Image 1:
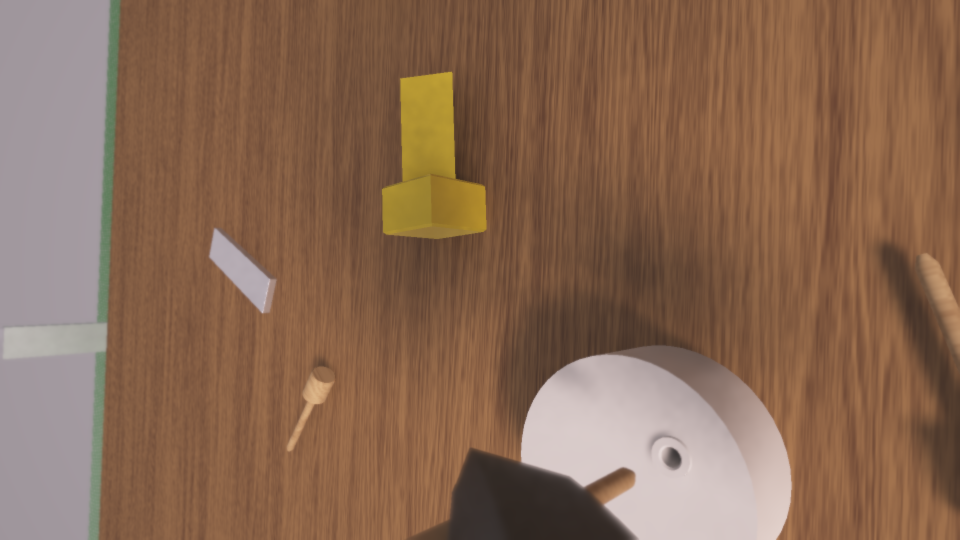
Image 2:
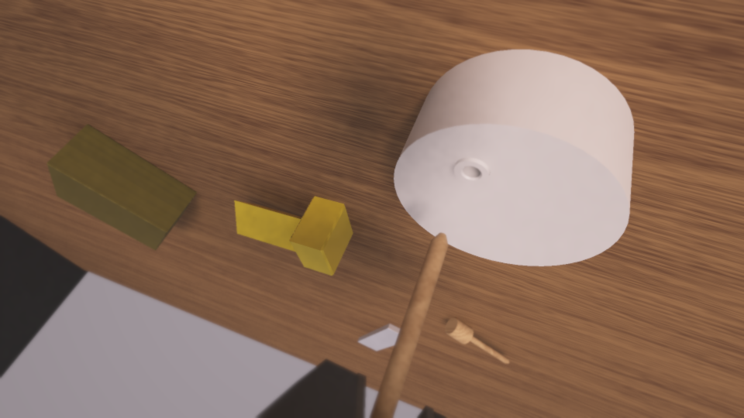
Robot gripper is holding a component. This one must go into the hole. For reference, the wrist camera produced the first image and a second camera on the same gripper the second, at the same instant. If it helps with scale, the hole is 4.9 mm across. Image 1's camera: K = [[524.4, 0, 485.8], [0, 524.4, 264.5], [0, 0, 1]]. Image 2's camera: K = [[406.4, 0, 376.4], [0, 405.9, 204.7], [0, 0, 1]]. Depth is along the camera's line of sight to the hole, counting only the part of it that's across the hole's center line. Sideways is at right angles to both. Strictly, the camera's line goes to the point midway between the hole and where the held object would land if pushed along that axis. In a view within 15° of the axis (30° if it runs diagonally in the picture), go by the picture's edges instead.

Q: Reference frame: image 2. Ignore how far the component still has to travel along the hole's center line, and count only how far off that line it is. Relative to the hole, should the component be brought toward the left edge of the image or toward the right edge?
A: It should be brought toward the right edge.
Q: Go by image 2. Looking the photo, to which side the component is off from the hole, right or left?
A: Left
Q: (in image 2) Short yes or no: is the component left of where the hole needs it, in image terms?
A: Yes
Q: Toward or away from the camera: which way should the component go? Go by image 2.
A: Away from the camera
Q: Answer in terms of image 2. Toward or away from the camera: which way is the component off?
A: Toward the camera
